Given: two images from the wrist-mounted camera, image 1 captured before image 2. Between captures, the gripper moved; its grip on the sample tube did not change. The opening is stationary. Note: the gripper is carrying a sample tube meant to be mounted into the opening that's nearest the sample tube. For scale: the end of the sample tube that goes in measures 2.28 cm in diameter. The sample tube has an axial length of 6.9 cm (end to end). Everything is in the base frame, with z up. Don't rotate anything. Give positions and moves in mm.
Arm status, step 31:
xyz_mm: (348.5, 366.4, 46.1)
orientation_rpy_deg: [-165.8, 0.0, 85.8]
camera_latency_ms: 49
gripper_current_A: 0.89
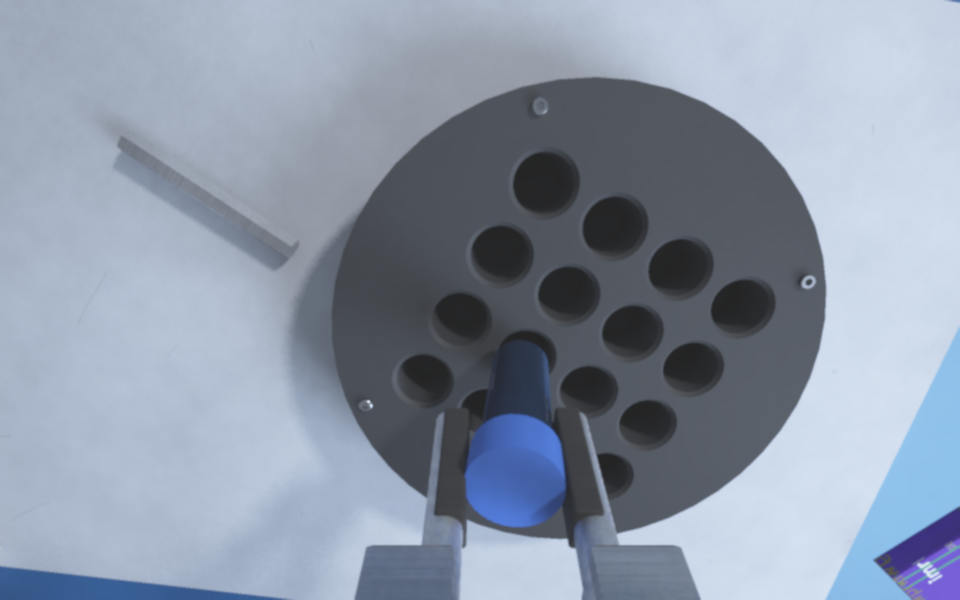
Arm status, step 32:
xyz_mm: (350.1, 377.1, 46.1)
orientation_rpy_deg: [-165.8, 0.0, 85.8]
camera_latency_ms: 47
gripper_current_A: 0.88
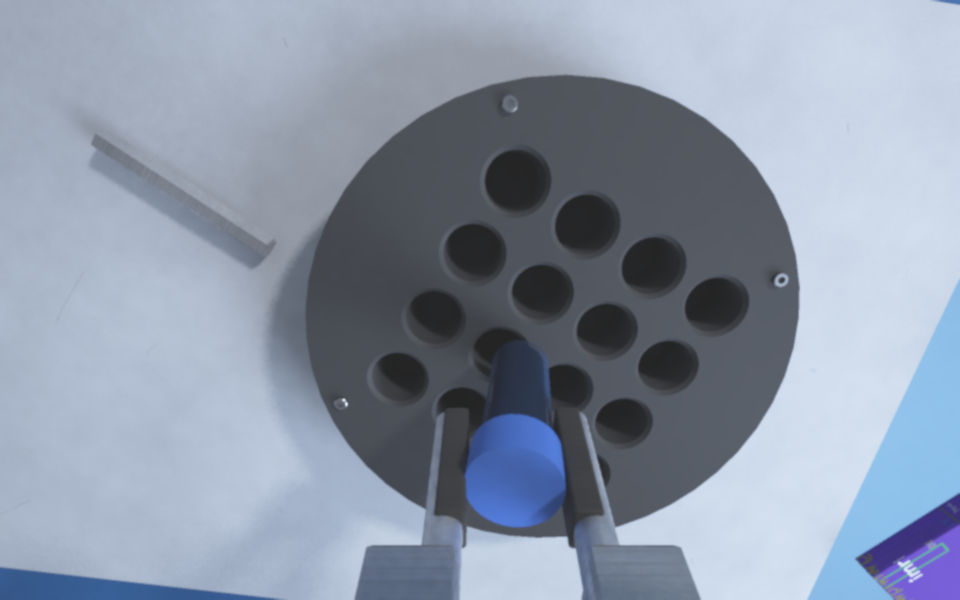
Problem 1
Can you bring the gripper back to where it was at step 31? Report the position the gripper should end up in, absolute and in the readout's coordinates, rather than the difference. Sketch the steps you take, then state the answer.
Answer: Now at (350.1, 377.1, 46.1)
Move by (-1.6, -10.7, 0.0)
x: 350.1 - 1.6 = 348.5
y: 377.1 - 10.7 = 366.4
z: 46.1 + 0.0 = 46.1
Answer: (348.5, 366.4, 46.1)

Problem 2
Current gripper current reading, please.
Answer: 0.88 A

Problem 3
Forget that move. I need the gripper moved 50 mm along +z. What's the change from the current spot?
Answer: (0.0, 0.0, 50.0)
